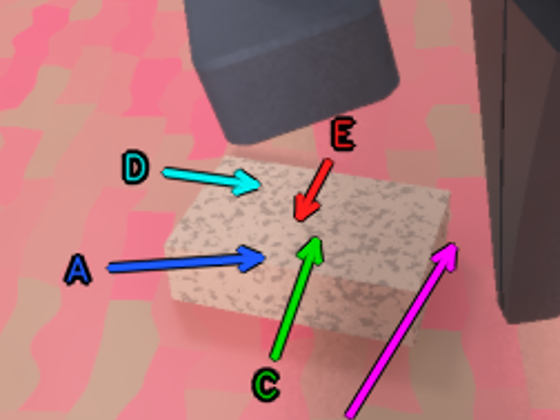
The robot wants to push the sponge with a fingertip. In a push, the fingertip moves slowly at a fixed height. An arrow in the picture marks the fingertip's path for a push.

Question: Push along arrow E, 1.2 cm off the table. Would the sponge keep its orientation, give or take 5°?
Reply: No

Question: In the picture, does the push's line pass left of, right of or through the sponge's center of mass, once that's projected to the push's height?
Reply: Left of it

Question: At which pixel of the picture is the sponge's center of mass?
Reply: (312, 244)

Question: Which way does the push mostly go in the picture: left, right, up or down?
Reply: down

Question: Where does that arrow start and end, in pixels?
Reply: From (328, 162) to (299, 216)
